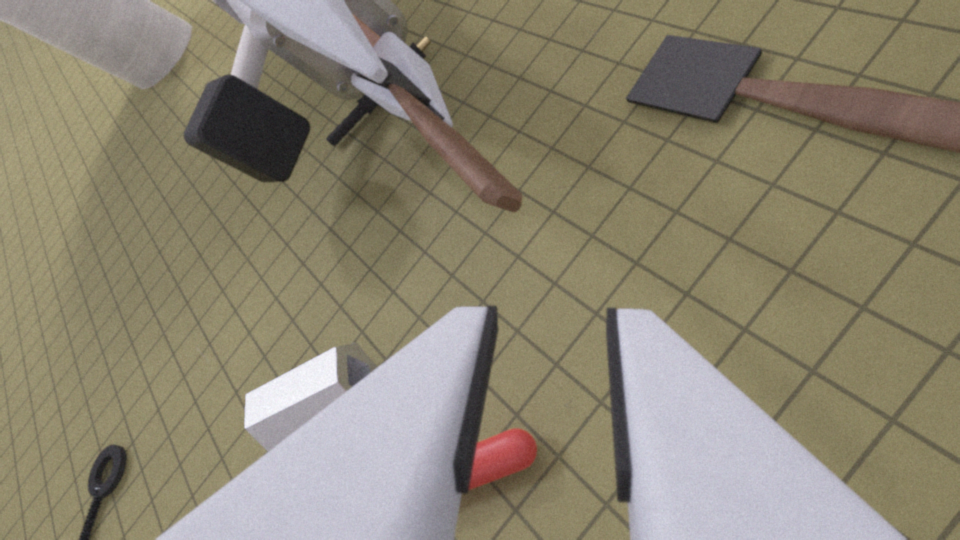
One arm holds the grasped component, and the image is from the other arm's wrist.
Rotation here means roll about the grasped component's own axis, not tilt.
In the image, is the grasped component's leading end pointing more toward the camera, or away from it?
Toward
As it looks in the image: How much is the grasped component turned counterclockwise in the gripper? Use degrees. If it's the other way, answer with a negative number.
14
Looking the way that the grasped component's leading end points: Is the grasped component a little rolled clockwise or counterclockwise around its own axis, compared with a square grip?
Clockwise
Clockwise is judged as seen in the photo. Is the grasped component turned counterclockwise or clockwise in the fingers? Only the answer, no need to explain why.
Counterclockwise
